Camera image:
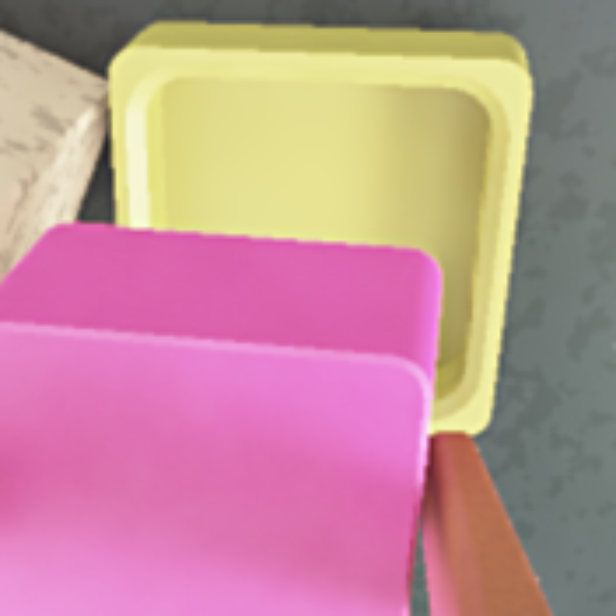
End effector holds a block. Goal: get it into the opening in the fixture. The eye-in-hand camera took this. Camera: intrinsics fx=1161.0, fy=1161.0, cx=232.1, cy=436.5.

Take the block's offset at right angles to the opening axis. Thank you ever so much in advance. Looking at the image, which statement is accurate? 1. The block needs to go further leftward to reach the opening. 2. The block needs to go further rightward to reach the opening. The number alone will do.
2
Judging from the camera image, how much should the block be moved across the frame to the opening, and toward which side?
2.8 mm toward the right
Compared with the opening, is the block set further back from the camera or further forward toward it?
Further back
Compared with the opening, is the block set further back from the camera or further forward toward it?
Further back
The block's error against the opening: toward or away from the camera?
Away
